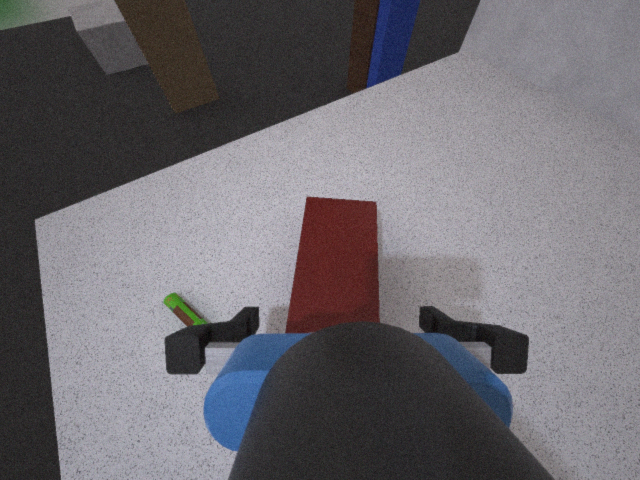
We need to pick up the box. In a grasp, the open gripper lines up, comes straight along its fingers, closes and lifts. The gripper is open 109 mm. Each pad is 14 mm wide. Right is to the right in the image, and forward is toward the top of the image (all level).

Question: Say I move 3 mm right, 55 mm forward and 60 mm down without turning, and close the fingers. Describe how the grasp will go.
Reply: It's held firmly, and lifts cleanly.

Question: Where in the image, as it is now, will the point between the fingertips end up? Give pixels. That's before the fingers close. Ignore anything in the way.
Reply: (335, 274)

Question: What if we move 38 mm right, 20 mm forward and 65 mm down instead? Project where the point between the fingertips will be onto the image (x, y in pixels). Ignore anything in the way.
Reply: (373, 310)

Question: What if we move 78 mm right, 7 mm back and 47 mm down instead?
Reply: (428, 337)

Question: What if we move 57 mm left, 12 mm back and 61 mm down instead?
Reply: (270, 346)

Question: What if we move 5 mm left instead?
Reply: (332, 316)
